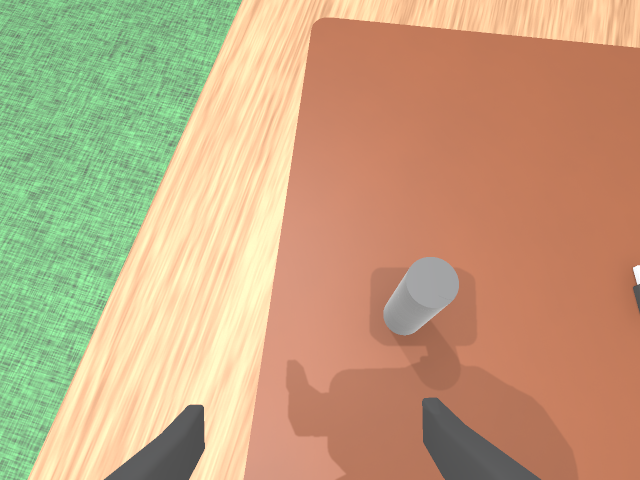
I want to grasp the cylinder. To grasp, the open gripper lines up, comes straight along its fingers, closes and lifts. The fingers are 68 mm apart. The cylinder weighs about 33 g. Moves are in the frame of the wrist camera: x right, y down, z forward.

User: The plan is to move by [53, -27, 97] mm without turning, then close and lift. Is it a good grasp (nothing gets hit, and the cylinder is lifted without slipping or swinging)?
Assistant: Yes

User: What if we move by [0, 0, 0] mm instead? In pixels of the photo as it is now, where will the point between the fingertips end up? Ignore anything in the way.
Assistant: [313, 424]

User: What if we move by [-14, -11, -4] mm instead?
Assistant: [266, 394]
